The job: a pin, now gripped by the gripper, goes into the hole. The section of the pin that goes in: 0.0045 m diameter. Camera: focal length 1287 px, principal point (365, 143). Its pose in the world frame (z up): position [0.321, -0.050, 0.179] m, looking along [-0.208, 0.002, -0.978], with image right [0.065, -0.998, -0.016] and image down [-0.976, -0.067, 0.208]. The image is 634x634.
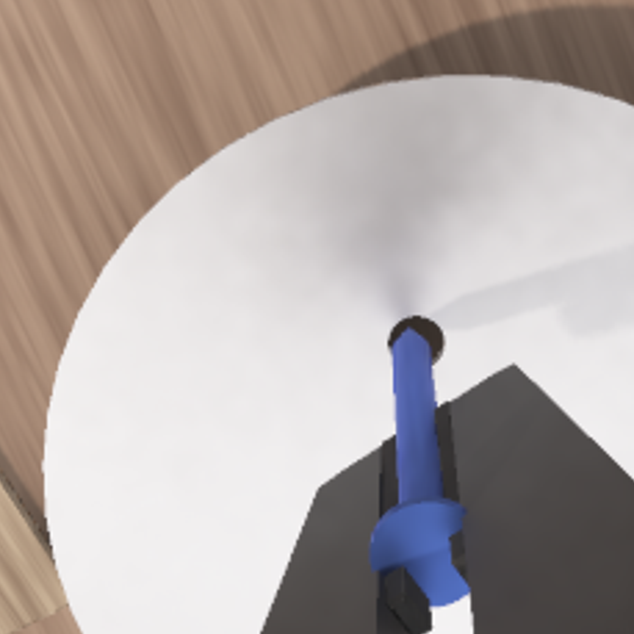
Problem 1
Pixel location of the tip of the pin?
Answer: (409, 330)
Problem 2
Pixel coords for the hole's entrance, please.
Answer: (416, 343)
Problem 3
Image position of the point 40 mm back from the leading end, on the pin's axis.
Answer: (423, 498)
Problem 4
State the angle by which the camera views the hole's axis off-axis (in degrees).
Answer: 20.8 degrees
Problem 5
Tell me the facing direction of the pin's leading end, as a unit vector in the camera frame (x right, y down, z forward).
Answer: [0.00, -0.24, 0.97]
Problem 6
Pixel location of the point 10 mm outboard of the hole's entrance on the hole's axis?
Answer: (418, 375)
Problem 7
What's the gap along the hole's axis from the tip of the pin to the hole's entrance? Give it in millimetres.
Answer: 0.2 mm
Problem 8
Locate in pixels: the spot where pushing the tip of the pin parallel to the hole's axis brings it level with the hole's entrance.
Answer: (409, 329)
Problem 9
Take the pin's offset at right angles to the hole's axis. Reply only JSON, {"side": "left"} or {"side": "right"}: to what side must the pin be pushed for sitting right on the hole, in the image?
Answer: {"side": "right"}
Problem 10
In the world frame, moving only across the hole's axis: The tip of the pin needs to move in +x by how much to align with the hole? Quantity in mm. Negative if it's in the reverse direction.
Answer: -1.7
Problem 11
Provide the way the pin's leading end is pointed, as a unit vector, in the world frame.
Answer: [0.03, 0.02, -1.00]
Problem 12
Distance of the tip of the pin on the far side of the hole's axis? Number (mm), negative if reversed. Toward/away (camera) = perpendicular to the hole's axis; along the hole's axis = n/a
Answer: -1.8
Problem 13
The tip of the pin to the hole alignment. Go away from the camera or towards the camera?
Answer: Away
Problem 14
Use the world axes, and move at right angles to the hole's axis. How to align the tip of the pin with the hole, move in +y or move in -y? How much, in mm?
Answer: -y, 1.0 mm
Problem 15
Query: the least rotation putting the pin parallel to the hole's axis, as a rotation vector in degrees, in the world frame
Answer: [-1, 2, 0]
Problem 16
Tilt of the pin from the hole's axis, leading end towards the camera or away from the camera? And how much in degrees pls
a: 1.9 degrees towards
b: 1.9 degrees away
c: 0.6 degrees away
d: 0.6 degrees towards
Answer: a
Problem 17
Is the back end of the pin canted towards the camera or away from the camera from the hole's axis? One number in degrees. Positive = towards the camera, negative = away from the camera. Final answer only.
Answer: -1.9
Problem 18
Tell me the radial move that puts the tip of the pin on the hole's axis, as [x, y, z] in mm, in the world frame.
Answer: [-1.7, -1.0, 0.0]
